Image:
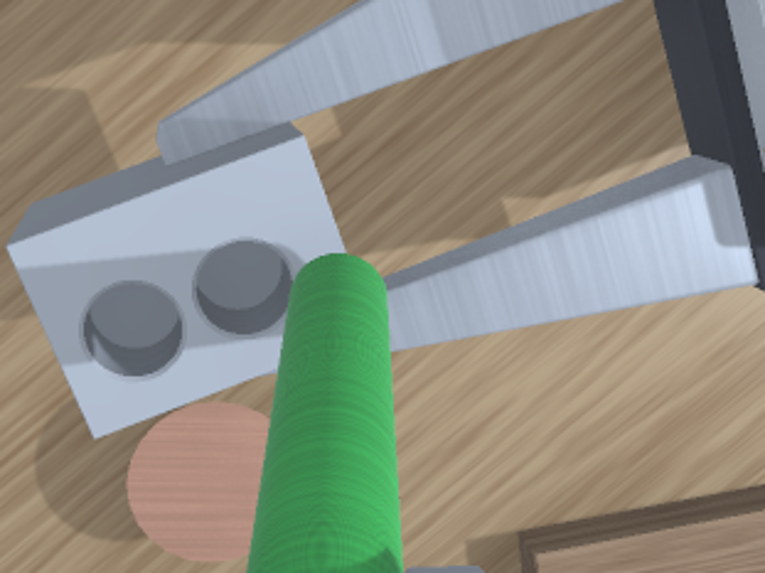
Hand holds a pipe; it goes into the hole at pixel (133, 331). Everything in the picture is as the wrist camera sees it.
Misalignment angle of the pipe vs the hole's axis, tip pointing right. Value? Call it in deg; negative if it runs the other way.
11
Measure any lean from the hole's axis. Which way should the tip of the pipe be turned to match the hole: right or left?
Left
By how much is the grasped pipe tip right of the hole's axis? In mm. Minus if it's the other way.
35.0
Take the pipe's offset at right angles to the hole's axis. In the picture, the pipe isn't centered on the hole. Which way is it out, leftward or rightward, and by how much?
Rightward, 35.0 mm
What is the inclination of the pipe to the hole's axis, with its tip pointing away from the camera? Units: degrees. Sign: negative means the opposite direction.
-5
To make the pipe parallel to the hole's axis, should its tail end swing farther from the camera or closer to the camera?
closer
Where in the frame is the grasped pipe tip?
[338, 299]
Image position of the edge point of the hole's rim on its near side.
[120, 285]
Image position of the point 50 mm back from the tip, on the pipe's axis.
[331, 441]
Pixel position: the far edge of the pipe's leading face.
[348, 343]
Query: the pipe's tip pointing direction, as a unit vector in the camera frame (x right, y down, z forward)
[0.00, -0.40, 0.92]
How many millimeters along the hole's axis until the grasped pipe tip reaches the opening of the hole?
7.9 mm
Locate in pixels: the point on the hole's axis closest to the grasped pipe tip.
[132, 344]
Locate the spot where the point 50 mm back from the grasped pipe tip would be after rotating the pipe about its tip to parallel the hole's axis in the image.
[397, 395]
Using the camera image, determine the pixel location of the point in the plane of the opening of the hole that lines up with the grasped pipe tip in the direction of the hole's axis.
[331, 288]
